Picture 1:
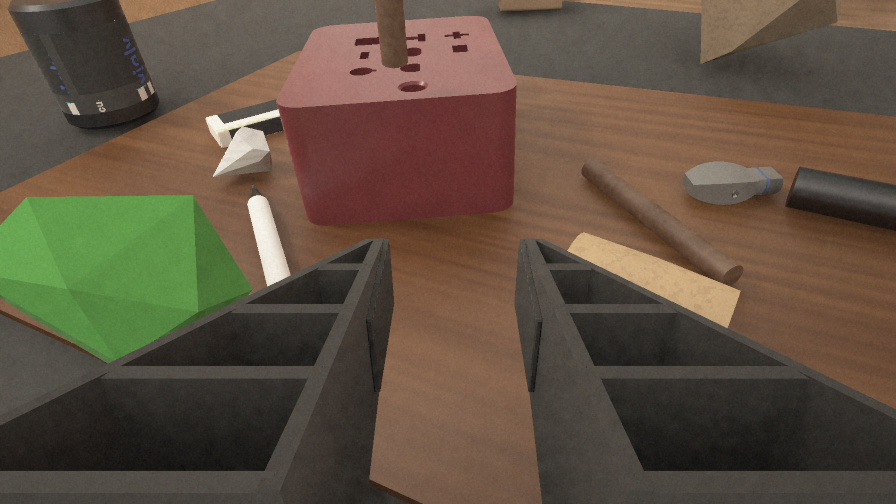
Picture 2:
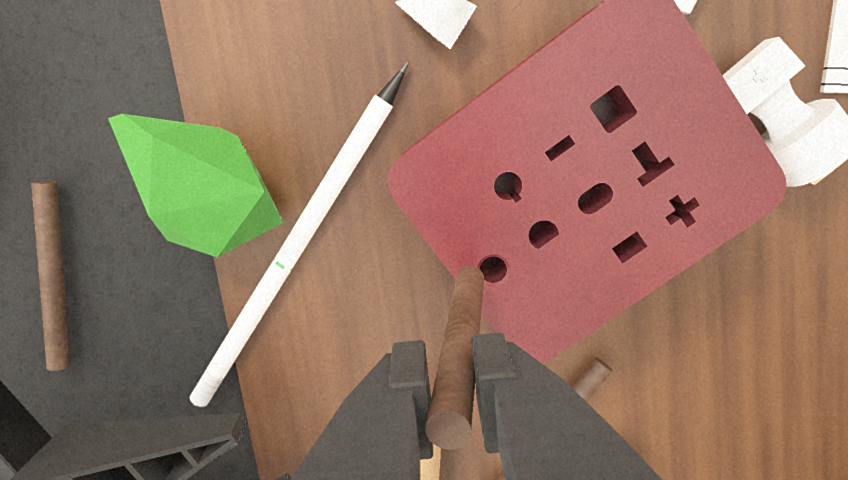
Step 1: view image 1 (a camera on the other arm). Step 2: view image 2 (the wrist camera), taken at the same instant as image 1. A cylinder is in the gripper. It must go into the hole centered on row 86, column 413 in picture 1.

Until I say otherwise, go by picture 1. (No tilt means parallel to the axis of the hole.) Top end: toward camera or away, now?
toward
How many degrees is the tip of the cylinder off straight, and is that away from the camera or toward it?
8°, away from the camera
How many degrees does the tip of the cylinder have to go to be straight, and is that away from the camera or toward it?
8°, toward the camera
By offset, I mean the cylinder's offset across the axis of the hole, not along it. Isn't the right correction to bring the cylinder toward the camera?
No
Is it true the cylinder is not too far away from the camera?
Yes
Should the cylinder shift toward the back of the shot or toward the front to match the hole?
Toward the back
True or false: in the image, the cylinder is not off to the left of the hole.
False
